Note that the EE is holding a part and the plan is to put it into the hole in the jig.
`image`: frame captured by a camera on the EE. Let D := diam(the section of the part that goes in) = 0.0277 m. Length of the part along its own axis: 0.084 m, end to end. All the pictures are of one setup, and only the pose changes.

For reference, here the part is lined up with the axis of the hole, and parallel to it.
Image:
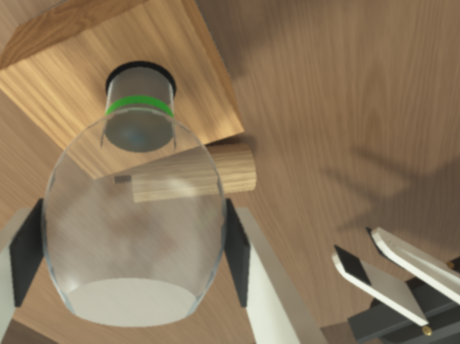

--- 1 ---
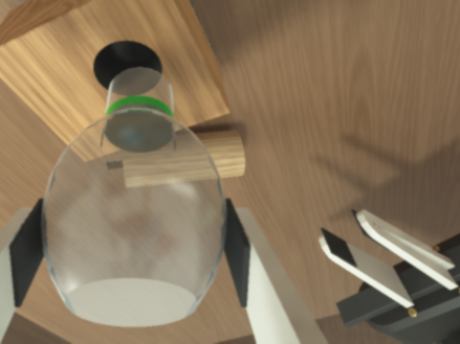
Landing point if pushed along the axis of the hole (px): [141, 77]

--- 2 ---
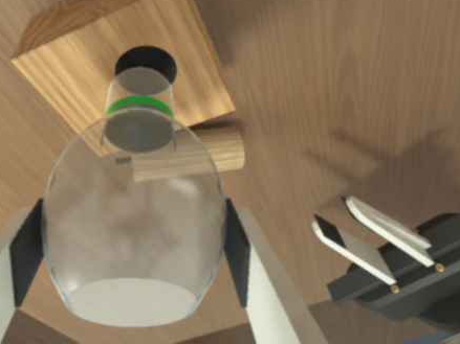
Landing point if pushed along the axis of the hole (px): [140, 61]

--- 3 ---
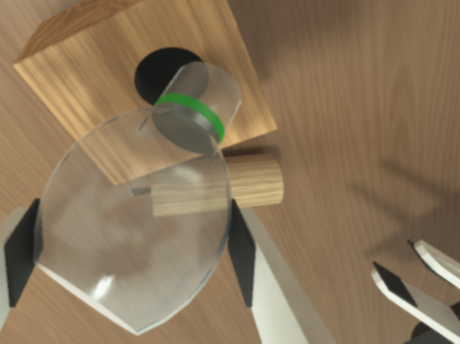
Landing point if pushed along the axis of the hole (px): [206, 77]
